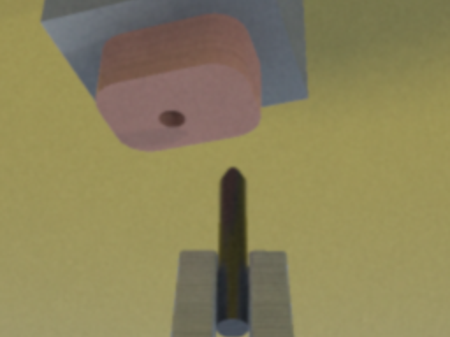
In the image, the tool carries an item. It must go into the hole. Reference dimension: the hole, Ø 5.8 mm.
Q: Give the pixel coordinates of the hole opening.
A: (172, 118)

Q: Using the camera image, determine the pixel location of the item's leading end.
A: (233, 171)

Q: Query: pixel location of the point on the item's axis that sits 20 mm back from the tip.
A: (232, 244)

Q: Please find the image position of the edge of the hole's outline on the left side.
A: (158, 118)

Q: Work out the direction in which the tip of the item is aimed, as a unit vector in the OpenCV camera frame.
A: [0.02, -0.75, 0.67]

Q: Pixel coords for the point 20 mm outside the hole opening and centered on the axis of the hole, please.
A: (167, 196)

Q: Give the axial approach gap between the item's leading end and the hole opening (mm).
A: 13.8

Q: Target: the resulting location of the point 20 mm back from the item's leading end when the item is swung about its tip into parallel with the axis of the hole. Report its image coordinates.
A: (232, 256)

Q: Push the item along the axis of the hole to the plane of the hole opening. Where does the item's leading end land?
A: (233, 118)

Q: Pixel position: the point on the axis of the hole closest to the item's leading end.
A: (168, 171)

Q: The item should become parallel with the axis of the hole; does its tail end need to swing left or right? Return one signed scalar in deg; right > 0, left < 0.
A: 0.3

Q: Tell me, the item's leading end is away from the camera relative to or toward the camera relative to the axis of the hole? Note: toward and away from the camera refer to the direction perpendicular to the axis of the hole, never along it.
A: toward

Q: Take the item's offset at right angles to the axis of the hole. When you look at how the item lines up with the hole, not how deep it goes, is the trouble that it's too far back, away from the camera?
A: No

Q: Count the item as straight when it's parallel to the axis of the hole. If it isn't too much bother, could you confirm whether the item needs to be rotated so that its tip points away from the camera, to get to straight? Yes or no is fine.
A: No

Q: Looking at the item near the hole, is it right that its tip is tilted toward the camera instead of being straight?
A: No
